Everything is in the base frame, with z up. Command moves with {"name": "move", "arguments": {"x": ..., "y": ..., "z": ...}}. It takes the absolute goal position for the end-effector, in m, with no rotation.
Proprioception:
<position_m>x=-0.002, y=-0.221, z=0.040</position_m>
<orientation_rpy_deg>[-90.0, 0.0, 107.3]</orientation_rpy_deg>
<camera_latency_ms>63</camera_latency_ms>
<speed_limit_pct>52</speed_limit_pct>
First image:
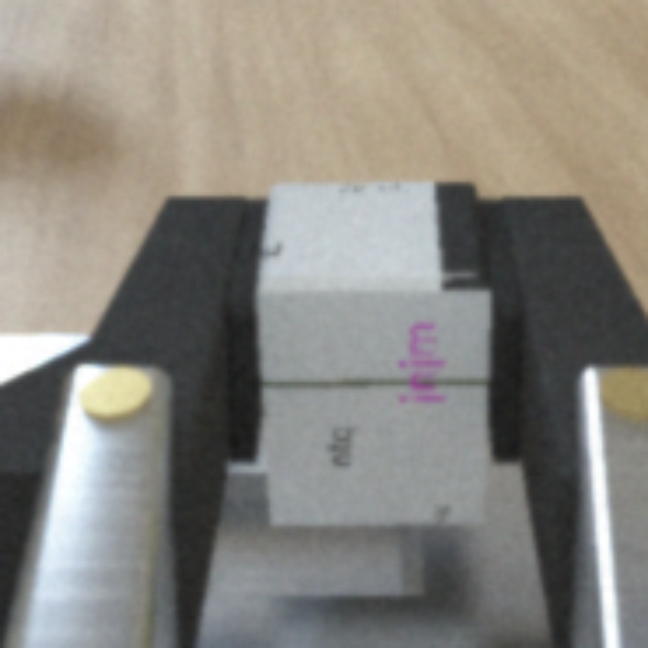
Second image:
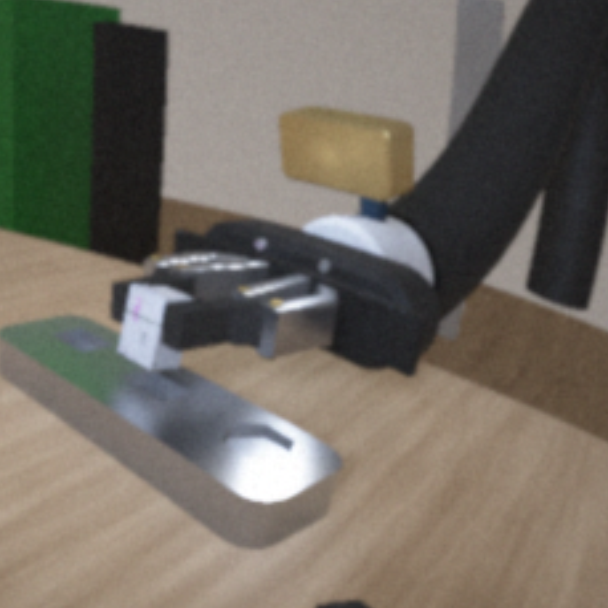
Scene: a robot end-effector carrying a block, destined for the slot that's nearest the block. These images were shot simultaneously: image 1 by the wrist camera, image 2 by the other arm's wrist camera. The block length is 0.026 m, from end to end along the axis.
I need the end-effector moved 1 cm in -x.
{"name": "move", "arguments": {"x": -0.012, "y": -0.221, "z": 0.040}}
